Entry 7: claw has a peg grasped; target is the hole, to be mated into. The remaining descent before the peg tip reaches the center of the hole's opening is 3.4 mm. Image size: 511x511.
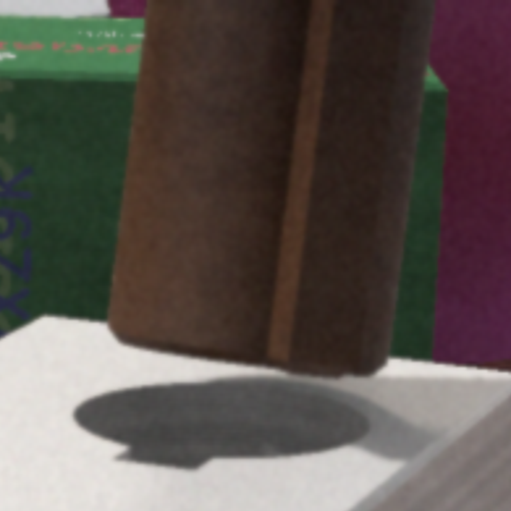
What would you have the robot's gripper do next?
Swing the peg's back end 5° left and 10° toward the camera, pivoting on its tip. Turn it 41° clockwise, as seen from its back end. Move the peg 1.5 mm left and 3.9 mm toward the camera. Then slide it straight in.
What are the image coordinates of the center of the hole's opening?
x=221, y=419
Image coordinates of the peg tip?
x=246, y=358
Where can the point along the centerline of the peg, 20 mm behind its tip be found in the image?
x=282, y=71
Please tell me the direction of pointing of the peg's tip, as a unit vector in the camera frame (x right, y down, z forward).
[-0.13, 0.98, 0.13]
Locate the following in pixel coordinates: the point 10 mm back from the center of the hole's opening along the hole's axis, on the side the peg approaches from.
x=227, y=277
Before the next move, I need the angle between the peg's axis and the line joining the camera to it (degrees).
87°
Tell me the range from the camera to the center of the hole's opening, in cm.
25.4 cm
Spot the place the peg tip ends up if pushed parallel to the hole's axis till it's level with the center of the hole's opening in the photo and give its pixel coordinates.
x=244, y=405
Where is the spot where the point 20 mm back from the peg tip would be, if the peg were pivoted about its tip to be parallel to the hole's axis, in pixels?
x=257, y=73
